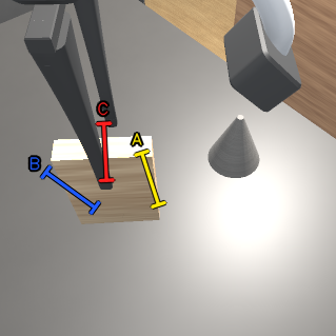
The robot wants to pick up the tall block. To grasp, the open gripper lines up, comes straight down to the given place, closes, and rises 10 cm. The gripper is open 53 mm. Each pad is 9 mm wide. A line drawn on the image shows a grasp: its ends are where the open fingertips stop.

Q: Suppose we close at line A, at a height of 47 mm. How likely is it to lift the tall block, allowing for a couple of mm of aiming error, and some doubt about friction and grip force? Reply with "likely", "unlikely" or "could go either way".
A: likely
